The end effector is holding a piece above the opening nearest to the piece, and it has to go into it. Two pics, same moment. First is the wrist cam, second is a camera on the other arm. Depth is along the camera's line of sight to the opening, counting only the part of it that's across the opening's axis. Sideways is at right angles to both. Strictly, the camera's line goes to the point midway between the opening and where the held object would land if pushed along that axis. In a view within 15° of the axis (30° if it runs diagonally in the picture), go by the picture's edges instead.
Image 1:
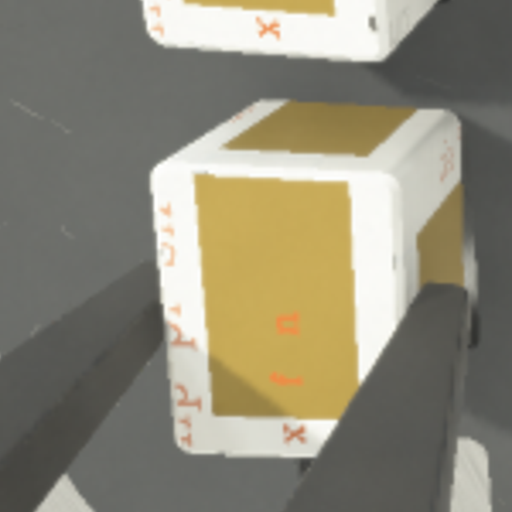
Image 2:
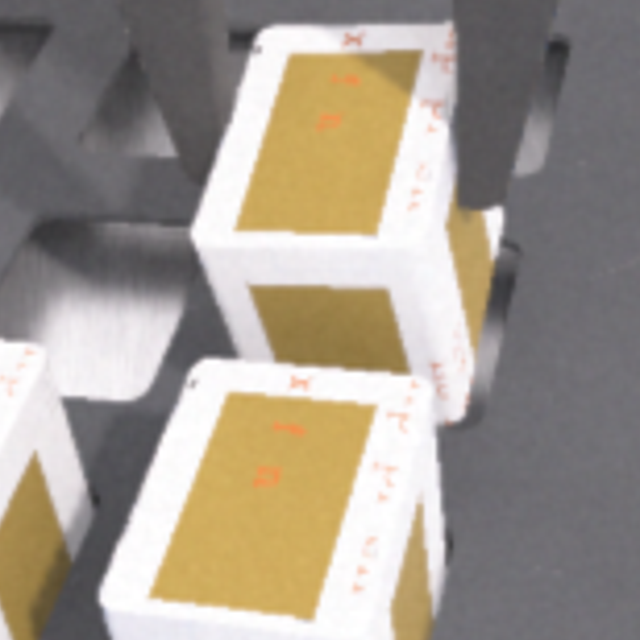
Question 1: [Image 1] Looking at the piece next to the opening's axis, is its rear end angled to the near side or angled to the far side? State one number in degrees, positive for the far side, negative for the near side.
-10
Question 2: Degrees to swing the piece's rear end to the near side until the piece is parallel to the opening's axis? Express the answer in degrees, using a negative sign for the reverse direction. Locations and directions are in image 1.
-10
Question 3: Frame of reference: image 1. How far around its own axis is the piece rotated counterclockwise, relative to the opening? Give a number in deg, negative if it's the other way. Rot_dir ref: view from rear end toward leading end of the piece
0
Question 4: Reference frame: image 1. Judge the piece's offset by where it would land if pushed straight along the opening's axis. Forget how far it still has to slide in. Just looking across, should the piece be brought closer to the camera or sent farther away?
farther away
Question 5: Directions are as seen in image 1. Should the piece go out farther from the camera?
Yes
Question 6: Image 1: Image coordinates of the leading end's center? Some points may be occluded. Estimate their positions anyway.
(363, 231)
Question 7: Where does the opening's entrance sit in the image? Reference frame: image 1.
(368, 232)
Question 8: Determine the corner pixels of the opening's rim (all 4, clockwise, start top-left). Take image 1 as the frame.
(245, 97), (466, 114), (481, 355), (279, 341)
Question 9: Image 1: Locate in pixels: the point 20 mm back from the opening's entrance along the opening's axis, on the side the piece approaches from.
(321, 298)
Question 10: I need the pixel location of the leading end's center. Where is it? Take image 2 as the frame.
(384, 313)
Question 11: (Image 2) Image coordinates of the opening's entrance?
(394, 323)
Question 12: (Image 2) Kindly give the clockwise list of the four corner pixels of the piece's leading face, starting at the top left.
(319, 216), (497, 218), (457, 421), (265, 412)
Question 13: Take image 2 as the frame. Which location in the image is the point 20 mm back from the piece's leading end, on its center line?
(357, 215)
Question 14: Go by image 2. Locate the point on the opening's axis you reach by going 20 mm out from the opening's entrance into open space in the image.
(383, 212)
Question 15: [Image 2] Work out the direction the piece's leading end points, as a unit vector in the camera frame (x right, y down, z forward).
[0.22, 0.59, 0.78]
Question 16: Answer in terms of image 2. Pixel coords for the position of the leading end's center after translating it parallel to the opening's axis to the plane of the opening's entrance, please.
(386, 333)
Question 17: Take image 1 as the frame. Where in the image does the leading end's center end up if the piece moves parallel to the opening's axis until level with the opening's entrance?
(372, 219)
